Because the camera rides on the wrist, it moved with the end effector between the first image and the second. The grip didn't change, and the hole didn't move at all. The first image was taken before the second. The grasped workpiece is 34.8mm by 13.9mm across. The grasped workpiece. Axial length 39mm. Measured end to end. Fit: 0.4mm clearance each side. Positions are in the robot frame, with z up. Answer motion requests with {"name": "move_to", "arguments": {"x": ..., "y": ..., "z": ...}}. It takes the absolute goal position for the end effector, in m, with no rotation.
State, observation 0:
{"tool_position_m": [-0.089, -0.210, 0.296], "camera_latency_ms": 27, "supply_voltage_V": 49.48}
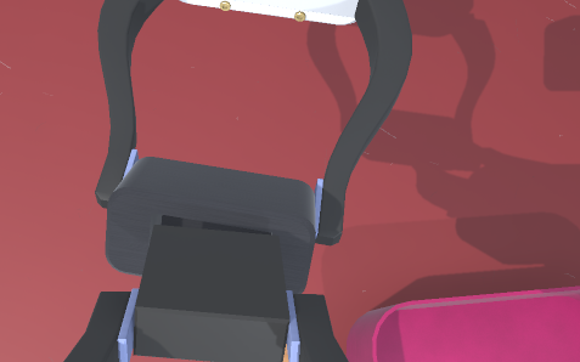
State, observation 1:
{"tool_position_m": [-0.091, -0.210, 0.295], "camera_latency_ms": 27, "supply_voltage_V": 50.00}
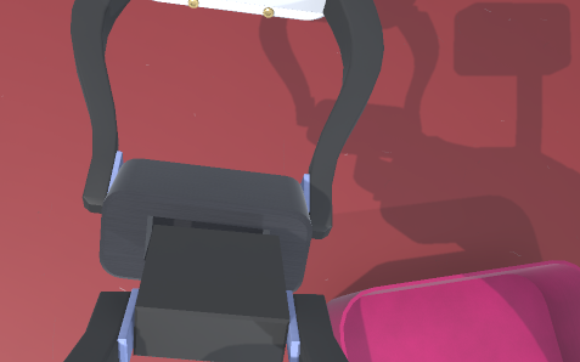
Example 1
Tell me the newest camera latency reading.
27 ms
